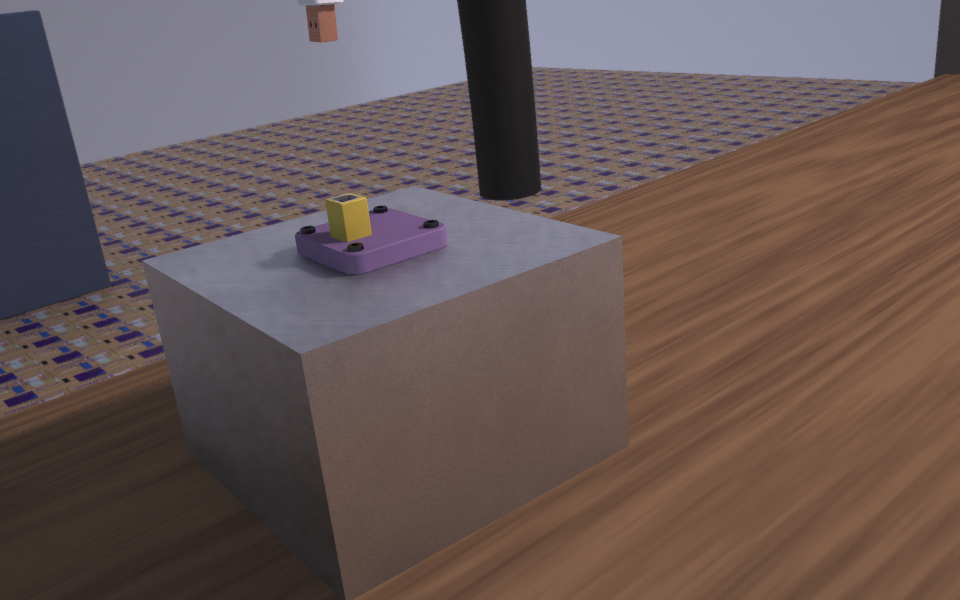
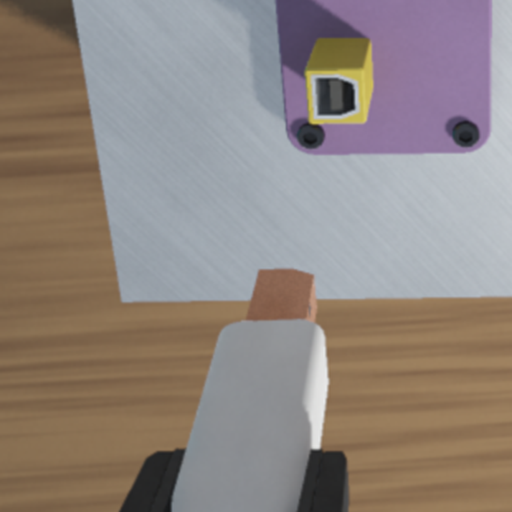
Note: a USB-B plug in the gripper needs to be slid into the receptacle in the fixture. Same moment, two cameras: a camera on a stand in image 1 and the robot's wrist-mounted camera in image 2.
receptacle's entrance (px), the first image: (345, 198)
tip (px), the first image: (324, 40)
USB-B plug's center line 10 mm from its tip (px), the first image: (321, 10)
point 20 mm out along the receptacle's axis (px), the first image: (337, 144)
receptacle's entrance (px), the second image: (335, 96)
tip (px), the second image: (288, 291)
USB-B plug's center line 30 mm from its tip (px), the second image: (248, 487)
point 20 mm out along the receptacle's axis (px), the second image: (320, 151)
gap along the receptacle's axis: 55.6 mm
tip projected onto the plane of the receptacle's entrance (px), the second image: (341, 97)
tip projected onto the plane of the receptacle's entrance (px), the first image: (348, 197)
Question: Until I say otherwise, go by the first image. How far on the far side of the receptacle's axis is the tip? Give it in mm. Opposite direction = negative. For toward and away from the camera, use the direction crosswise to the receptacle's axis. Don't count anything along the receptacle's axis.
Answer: +0.3
